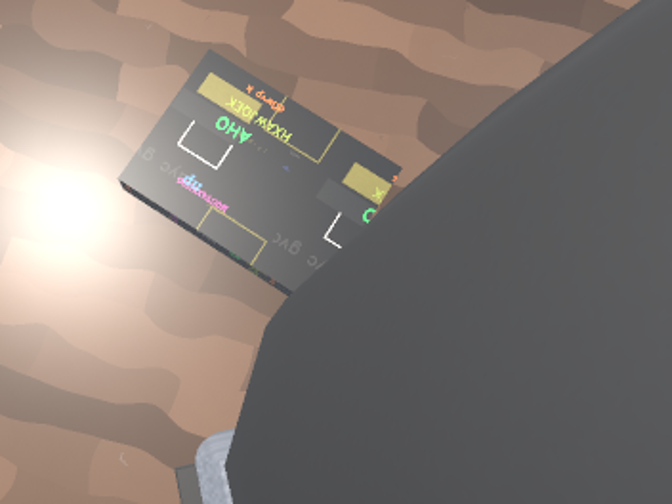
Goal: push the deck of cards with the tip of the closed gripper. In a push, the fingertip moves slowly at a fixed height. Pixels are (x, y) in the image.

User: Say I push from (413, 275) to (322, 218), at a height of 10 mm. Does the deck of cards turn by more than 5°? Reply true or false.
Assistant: false
